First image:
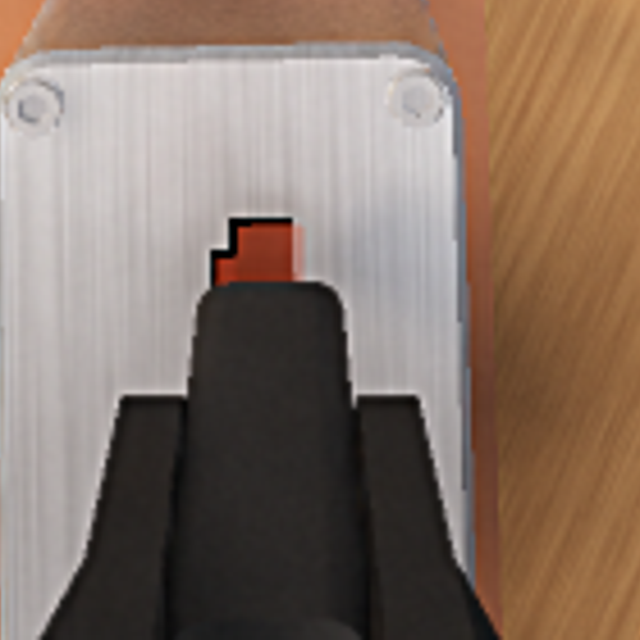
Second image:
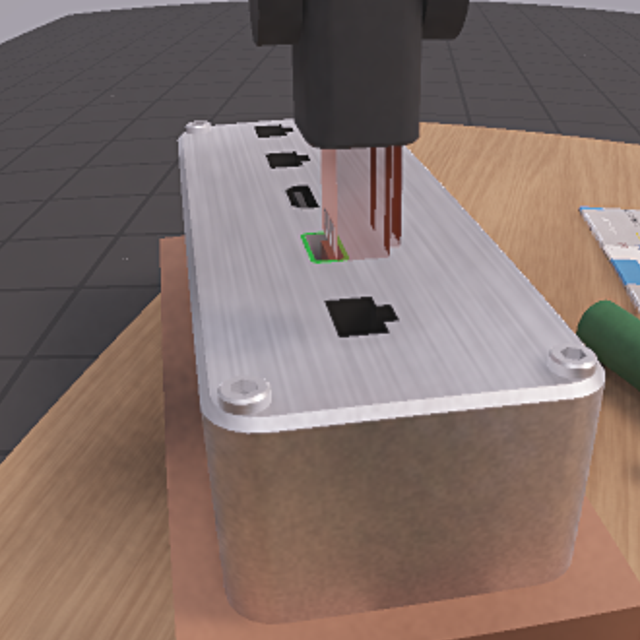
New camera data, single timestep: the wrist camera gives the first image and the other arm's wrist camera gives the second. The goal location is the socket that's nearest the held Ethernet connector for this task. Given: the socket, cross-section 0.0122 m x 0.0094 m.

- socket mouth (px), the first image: [261, 272]
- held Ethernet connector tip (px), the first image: [271, 281]
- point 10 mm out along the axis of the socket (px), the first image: [261, 320]
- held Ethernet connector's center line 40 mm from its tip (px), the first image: [269, 561]
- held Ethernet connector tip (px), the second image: [354, 243]
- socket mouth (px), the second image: [355, 316]
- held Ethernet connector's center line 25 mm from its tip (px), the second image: [354, 54]
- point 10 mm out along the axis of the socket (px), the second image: [355, 251]
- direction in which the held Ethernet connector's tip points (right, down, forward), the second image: [0.01, 0.79, 0.61]
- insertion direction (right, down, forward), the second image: [0.01, 0.79, 0.61]
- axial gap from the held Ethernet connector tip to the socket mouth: 1.37 cm
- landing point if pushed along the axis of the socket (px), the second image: [355, 335]
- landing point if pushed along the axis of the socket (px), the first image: [271, 218]
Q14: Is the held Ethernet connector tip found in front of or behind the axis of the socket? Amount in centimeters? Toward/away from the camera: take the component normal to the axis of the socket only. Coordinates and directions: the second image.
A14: in front, 0.61 cm
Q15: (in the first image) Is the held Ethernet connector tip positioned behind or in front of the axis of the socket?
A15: in front
